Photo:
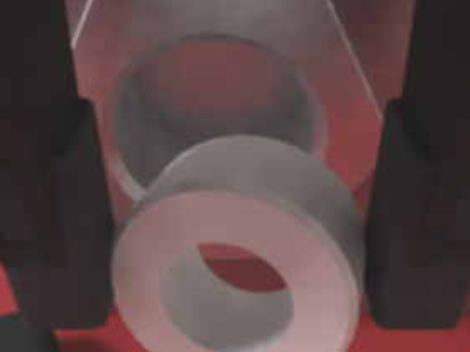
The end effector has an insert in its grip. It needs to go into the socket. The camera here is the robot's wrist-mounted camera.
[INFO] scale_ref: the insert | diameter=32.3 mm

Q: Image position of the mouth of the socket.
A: (214, 145)
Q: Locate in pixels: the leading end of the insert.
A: (252, 243)
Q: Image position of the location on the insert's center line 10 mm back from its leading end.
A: (234, 282)
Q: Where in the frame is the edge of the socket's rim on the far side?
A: (214, 223)
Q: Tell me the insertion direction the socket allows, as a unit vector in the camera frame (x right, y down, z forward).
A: [0.00, -0.71, 0.70]
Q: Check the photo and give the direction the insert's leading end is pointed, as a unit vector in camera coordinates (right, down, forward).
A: [0.25, -0.55, 0.80]
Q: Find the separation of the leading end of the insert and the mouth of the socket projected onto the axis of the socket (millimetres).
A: 25.8 mm
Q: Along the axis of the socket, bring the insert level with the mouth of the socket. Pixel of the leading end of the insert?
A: (250, 144)
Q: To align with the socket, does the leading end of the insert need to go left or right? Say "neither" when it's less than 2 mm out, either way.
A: left
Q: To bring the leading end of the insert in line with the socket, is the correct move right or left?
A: left
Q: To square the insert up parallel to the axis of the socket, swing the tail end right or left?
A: right
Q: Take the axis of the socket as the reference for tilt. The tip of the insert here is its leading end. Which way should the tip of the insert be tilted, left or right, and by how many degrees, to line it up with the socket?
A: Left, 15 degrees
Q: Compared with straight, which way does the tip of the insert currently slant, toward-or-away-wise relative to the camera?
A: Away from the camera
